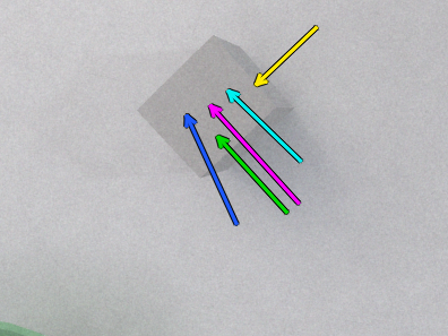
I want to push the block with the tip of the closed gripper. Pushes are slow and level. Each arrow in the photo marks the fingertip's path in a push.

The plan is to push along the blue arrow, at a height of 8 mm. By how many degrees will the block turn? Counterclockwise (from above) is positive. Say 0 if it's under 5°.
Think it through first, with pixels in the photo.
The push goes from [236, 223] to [186, 116].
In the photo, it goes mostly up.
The center of mass is at [221, 109]. Projected to the push's height, it's at [229, 109].
The push's line passes left of the center of mass.
Pushing up, left of the center of mass, turns it clockwise.
Answer: -44
